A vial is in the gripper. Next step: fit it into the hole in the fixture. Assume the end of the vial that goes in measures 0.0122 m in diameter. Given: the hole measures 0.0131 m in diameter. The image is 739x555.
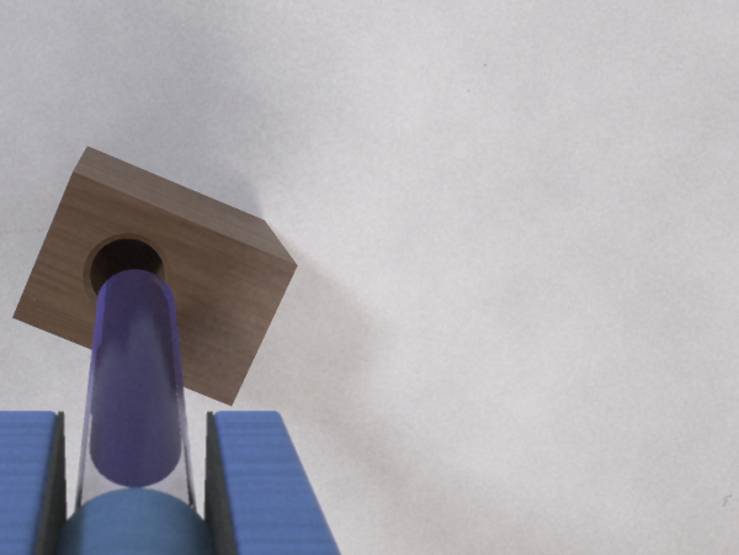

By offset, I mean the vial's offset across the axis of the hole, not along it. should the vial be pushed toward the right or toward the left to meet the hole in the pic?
toward the left

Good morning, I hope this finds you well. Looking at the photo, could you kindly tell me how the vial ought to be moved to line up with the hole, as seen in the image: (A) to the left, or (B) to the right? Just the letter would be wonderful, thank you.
A

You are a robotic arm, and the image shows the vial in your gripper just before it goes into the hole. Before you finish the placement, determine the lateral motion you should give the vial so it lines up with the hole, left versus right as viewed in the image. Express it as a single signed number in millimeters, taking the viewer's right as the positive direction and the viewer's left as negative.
-1.5 mm

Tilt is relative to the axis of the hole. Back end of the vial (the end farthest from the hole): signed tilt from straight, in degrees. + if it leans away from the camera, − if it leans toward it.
7°
